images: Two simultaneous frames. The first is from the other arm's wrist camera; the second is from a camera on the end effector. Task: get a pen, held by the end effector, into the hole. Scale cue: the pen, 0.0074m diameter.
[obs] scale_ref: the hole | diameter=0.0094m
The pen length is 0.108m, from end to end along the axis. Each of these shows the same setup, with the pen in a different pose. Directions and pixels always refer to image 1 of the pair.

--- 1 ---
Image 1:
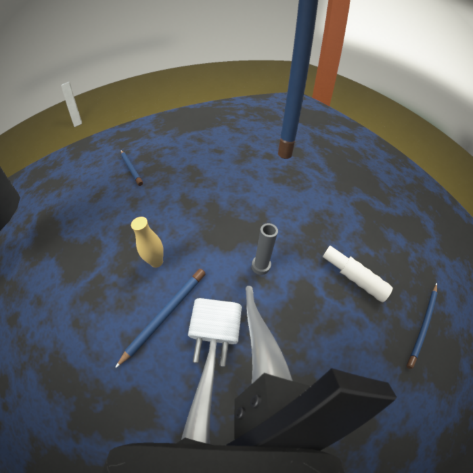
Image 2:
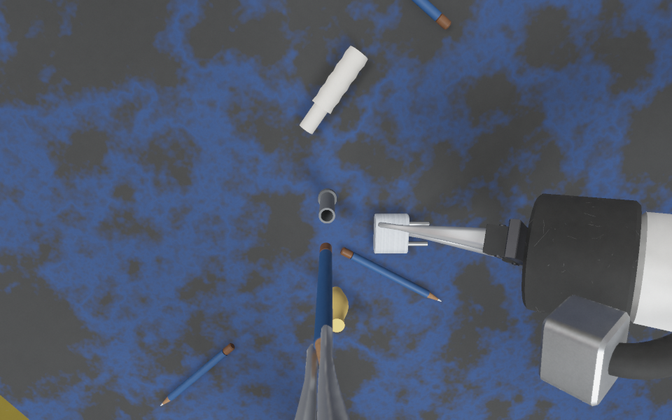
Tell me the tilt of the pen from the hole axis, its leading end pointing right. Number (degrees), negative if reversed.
0
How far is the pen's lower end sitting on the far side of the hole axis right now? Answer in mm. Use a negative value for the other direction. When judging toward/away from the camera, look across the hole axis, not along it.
0.0
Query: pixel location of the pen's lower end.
(284, 156)
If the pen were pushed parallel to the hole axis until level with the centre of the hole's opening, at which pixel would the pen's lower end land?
(269, 230)
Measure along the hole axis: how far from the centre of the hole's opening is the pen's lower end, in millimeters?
60.7 mm

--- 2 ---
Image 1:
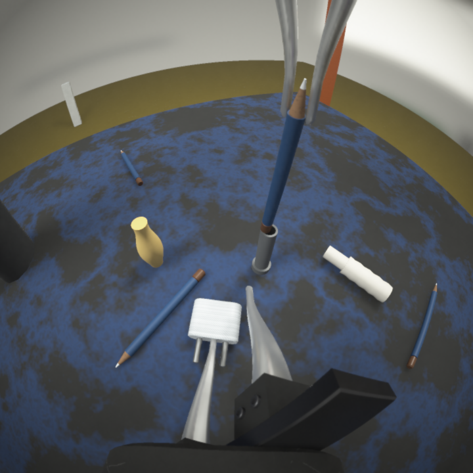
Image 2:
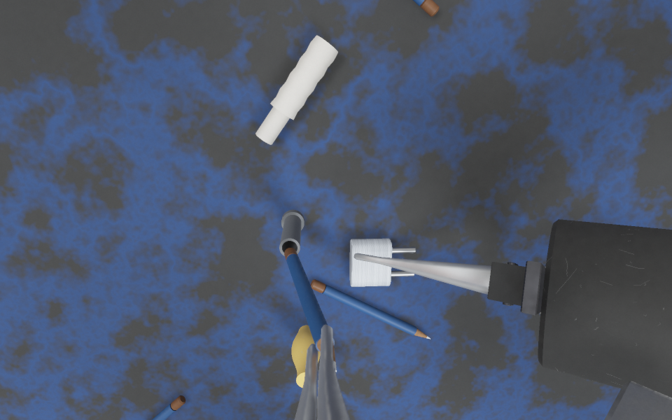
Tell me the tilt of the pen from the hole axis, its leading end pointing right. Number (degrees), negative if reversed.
-3
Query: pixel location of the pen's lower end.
(265, 229)
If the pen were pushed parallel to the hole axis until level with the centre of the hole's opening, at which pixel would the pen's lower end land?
(265, 229)
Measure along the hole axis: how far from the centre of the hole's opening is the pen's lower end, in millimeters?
0.7 mm

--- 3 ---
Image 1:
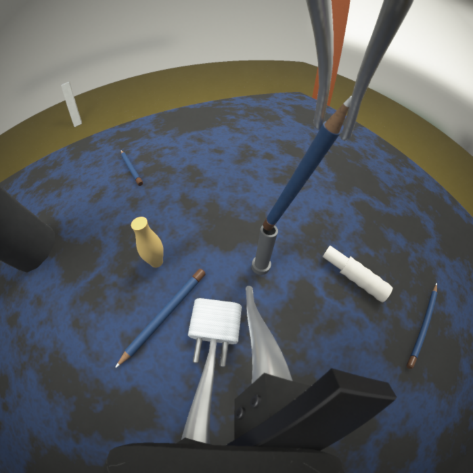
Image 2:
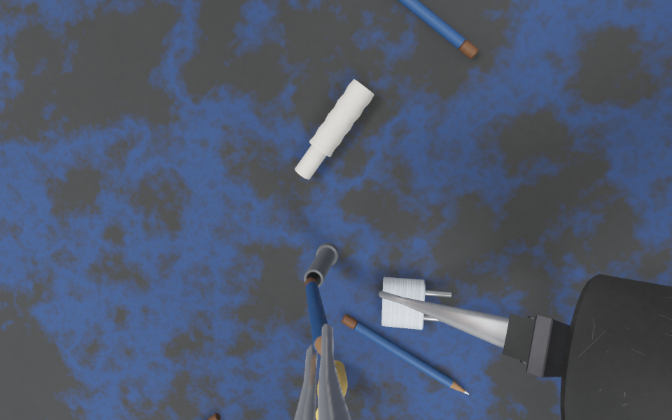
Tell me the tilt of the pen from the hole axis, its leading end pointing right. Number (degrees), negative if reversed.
-11
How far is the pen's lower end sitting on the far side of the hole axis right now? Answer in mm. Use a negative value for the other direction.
+0.9
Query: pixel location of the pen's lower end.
(267, 226)
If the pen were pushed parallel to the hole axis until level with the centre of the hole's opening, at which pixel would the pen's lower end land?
(267, 228)
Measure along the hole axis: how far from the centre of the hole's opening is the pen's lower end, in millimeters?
2.7 mm

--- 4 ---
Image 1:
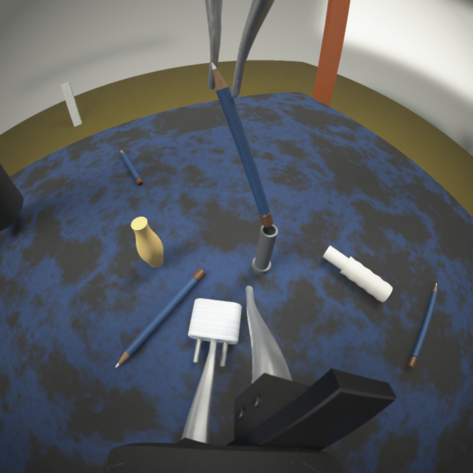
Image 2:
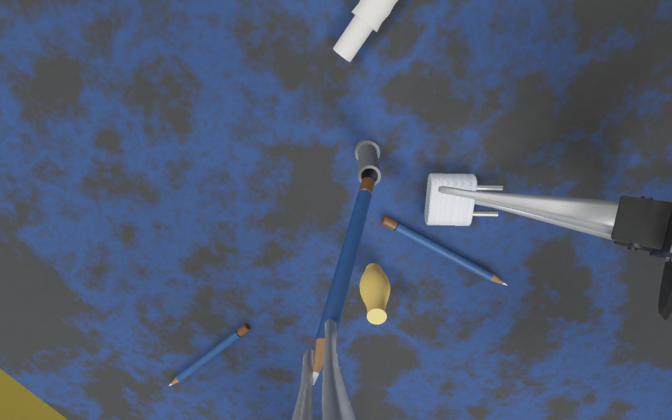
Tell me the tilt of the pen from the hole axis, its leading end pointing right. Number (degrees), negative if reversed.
+23
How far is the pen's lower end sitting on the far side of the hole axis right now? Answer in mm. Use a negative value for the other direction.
+0.4
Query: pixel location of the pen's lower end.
(268, 224)
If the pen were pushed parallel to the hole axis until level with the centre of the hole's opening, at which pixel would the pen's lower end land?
(267, 229)
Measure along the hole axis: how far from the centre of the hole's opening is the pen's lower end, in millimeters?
4.8 mm
